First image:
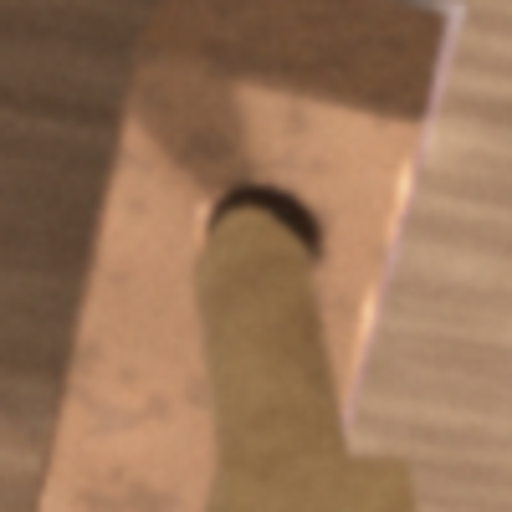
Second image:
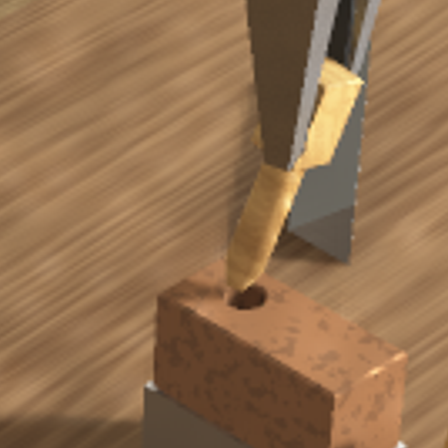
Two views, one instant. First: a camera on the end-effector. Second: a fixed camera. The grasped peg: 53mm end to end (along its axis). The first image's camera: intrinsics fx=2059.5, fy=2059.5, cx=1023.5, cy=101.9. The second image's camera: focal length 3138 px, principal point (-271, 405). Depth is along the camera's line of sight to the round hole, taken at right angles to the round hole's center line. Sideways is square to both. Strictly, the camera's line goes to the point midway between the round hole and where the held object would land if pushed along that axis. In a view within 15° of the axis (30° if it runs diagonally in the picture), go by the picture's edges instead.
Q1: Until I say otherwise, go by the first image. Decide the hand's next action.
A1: Swing the grasped peg's back end 16 degrees left and 7 degrees toward the camera, pivoting on its leading end. Move the grasped peg 1.2 mm right and 1.4 mm away from the camera. Then push it straight in.
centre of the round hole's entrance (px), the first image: (260, 236)
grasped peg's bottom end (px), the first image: (245, 231)
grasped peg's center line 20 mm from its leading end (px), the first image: (273, 396)
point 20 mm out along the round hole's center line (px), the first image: (218, 359)
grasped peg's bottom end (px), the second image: (235, 284)
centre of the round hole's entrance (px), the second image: (244, 295)
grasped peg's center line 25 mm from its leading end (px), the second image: (276, 184)
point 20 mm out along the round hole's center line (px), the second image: (249, 217)
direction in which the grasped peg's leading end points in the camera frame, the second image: [-0.26, 0.81, 0.53]
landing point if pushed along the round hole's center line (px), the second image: (235, 294)
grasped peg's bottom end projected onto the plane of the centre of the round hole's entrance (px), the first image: (251, 217)
